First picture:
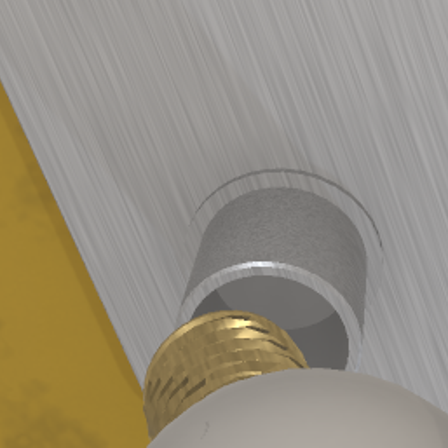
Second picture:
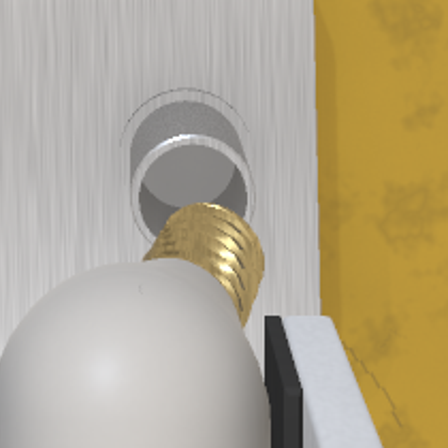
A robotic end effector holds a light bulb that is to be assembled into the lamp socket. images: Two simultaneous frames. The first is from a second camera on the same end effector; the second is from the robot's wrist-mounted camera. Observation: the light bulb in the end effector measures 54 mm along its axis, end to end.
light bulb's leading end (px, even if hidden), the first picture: [223, 384]
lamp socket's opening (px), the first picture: [267, 346]
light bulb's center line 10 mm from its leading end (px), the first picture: [241, 430]
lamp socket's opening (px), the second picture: [193, 198]
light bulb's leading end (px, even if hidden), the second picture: [212, 252]
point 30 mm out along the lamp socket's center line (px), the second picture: [209, 294]
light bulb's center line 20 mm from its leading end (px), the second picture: [173, 331]
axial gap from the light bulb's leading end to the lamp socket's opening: 11 mm
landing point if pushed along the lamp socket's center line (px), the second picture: [206, 220]
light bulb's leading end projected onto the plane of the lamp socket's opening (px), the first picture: [237, 323]
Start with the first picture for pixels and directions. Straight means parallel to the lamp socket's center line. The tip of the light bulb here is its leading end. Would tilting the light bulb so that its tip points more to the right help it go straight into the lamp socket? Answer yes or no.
yes
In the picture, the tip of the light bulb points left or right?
left
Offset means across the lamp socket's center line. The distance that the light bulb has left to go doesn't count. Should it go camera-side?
No.
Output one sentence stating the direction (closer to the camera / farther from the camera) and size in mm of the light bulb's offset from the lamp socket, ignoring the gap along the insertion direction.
The light bulb is 2 mm closer to the camera.
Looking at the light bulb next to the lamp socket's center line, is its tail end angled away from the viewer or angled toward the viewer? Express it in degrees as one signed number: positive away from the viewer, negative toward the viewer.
-14.2
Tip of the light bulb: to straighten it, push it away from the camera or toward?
Toward
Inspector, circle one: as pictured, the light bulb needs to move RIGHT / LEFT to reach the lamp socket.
Right
